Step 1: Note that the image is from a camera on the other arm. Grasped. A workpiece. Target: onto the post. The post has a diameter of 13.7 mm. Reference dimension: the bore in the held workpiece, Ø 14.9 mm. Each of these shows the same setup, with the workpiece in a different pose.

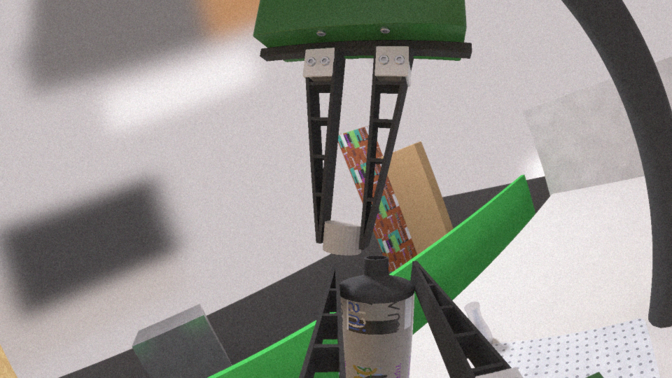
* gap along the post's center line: 5.3 mm

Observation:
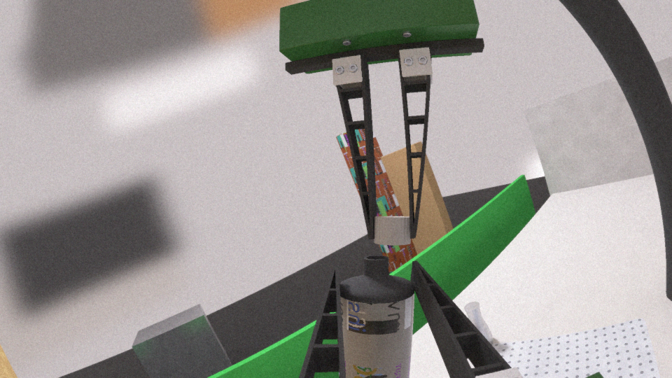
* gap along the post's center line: 7.6 mm

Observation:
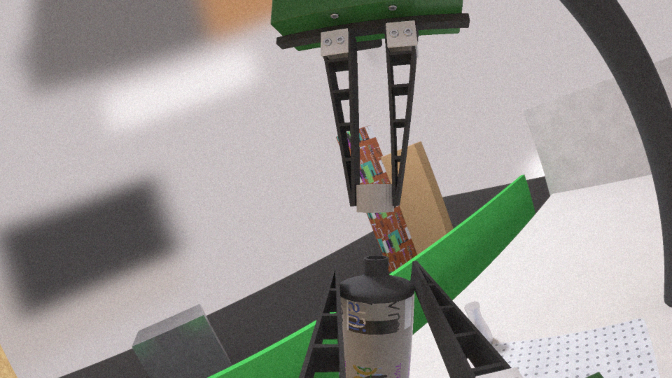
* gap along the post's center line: 25.5 mm

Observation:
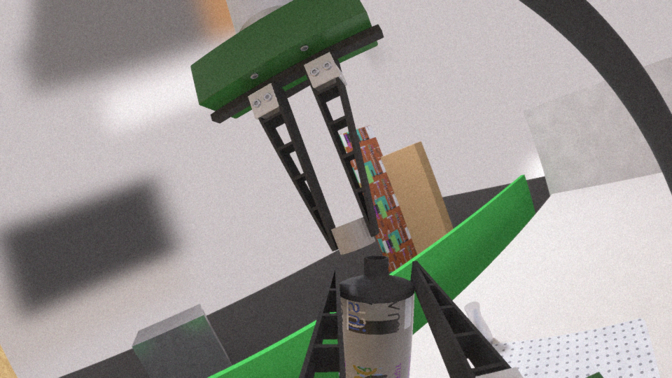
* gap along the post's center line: 5.8 mm

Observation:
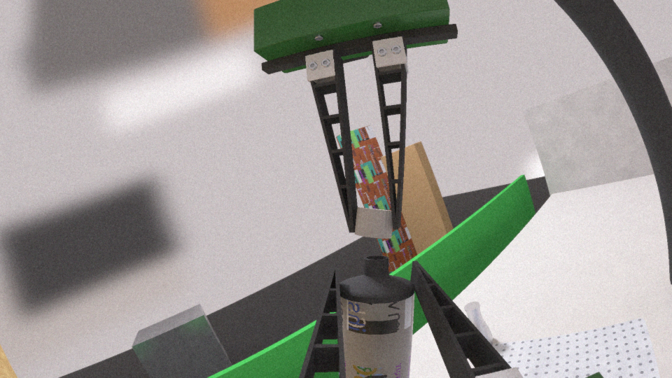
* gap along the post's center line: 12.2 mm

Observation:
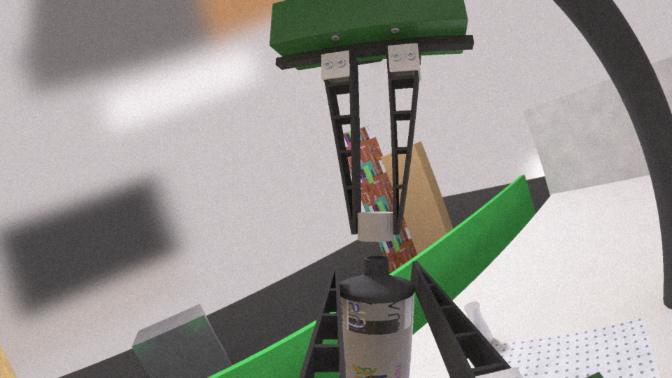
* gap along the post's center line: 10.2 mm

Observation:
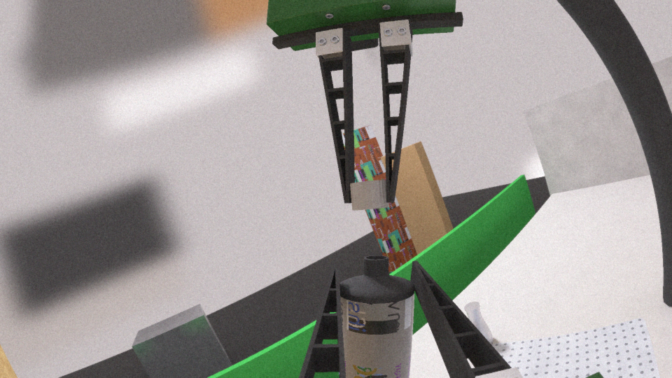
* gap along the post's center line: 27.2 mm

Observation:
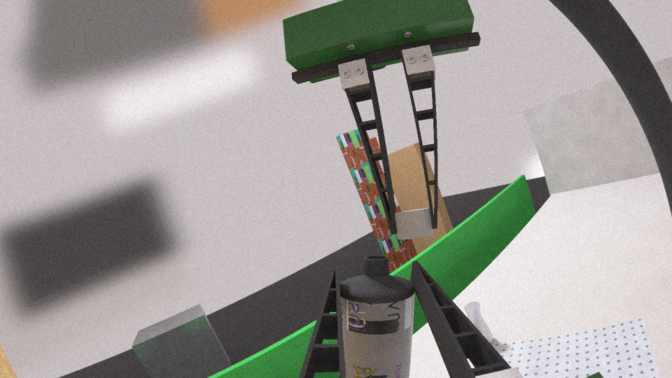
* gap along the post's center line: 10.9 mm
